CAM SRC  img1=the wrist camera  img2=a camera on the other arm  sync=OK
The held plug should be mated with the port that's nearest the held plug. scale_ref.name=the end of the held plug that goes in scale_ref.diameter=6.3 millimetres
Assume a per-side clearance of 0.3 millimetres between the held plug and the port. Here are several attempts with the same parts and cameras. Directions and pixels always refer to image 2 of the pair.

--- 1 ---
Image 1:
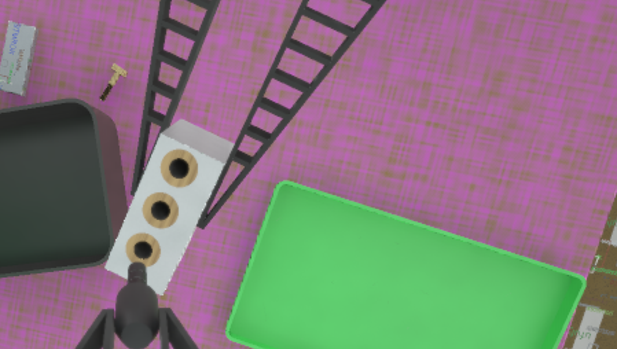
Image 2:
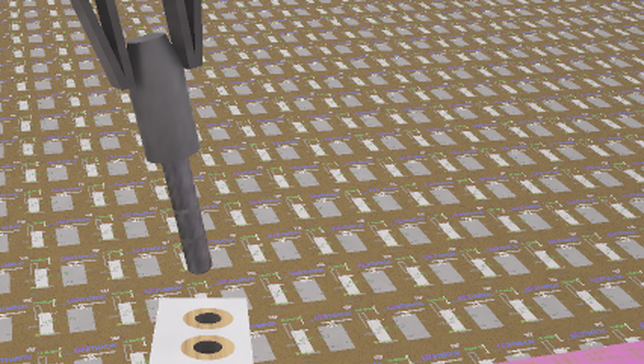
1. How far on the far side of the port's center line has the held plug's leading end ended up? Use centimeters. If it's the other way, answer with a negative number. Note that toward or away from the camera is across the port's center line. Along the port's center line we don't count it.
0.25
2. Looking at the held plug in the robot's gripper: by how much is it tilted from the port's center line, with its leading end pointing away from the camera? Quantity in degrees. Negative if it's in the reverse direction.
6
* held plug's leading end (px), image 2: (200, 270)

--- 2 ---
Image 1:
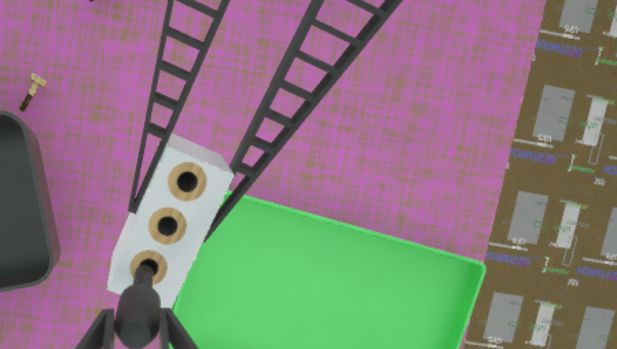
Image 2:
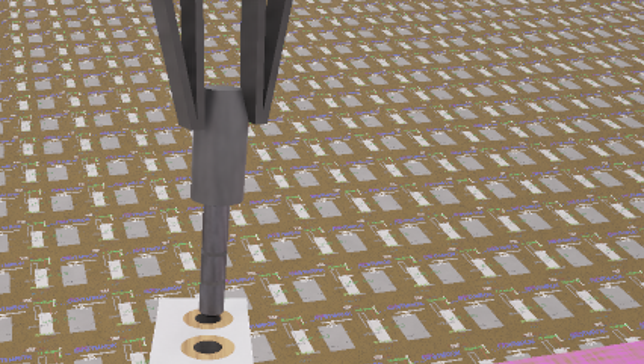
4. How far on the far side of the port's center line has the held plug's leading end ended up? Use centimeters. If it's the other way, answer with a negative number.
0.20
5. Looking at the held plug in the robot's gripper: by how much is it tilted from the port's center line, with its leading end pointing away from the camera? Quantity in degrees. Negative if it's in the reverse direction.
1
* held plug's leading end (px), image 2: (211, 313)

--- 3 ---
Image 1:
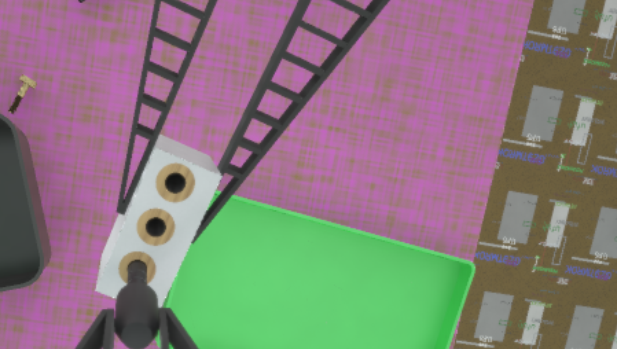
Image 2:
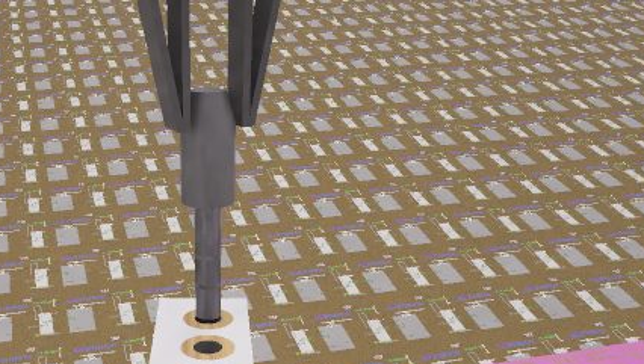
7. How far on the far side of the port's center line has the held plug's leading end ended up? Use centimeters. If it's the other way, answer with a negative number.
0.00
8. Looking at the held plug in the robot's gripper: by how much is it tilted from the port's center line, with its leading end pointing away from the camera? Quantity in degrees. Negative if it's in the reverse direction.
0
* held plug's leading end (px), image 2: (208, 317)

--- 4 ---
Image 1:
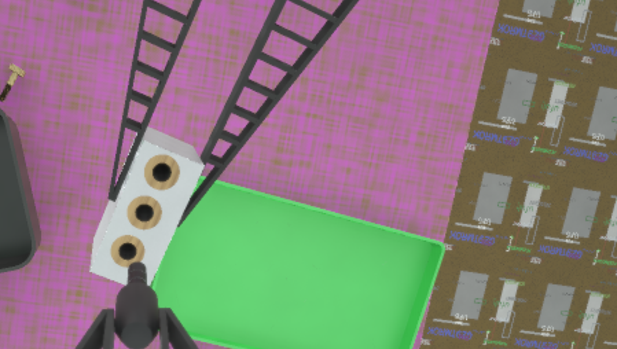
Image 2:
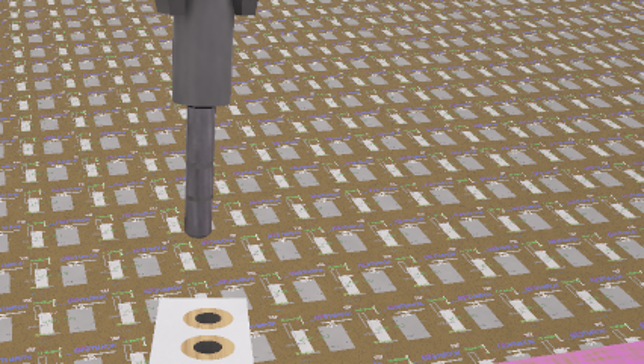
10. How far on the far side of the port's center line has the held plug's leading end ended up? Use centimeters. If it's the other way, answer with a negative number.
-0.23
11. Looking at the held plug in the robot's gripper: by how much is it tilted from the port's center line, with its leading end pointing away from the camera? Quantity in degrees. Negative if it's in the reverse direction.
1
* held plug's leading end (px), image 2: (197, 235)

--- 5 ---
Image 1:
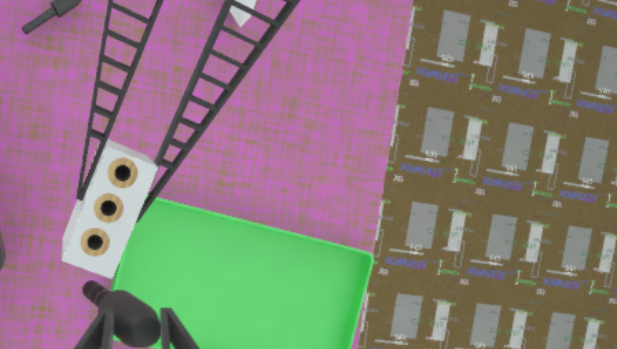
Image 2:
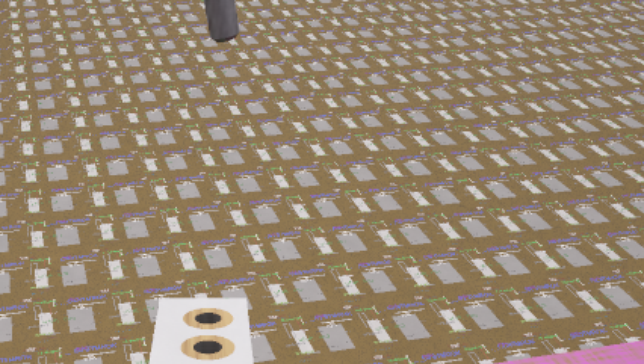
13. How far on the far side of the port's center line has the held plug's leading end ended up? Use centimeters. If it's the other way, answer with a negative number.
0.15
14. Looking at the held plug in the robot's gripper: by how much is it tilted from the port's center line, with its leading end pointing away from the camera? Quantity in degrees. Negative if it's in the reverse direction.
10
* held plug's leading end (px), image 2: (225, 38)
